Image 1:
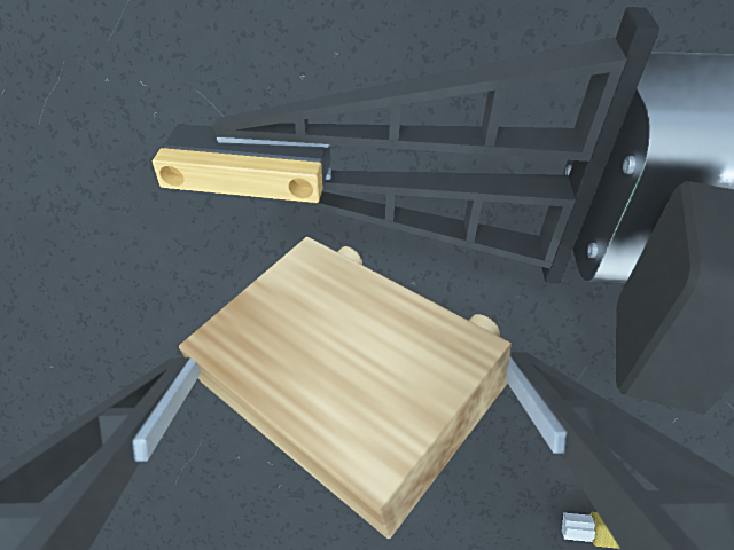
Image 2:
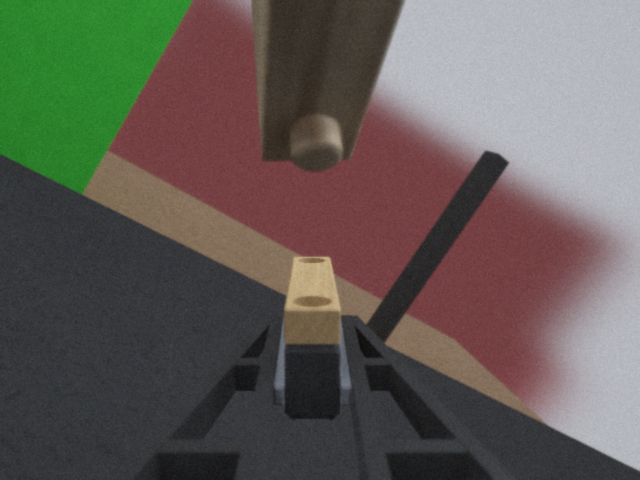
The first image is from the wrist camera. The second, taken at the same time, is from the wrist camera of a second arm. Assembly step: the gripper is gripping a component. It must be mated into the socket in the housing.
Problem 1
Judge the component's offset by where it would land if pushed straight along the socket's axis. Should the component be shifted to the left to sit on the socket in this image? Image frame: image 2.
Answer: Yes

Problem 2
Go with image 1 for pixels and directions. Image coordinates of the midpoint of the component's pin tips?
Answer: [414, 288]

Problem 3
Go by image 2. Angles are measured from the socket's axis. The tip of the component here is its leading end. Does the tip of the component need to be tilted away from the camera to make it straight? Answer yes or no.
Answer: yes

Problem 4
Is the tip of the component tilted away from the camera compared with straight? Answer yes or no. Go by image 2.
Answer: no

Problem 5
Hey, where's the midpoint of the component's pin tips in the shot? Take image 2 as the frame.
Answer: [342, 56]

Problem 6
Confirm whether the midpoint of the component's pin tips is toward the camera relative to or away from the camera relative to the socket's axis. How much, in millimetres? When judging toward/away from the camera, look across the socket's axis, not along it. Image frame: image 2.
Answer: Toward, 61.0 mm

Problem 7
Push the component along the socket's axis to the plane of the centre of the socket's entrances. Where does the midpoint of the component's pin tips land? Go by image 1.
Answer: [425, 192]

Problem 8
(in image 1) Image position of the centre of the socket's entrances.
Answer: [235, 182]

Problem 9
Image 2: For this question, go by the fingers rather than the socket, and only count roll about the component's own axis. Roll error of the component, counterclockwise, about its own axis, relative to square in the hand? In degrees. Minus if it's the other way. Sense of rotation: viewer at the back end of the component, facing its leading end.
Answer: 12

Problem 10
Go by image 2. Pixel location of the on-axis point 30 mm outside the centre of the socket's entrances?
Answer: [312, 155]

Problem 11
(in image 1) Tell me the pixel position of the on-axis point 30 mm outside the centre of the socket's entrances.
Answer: [204, 246]

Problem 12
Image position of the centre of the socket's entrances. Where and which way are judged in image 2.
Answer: [311, 277]

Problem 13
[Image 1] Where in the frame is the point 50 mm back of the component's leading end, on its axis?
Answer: [278, 430]

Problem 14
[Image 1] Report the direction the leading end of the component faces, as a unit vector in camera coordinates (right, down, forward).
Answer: [0.65, -0.62, 0.44]

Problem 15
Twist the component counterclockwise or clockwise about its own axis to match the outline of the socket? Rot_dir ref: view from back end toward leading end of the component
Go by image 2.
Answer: Clockwise

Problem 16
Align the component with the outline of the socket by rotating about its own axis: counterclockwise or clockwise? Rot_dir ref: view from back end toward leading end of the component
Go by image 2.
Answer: Clockwise

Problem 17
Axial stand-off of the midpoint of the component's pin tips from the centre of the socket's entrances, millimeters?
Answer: 40.1 mm

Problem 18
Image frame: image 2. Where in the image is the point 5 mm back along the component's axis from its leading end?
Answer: [337, 24]

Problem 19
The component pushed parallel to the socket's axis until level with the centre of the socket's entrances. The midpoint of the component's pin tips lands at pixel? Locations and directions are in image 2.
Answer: [339, 387]

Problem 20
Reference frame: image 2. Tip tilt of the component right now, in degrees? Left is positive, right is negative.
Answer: -6°

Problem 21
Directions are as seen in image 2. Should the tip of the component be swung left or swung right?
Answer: It should be swung left.
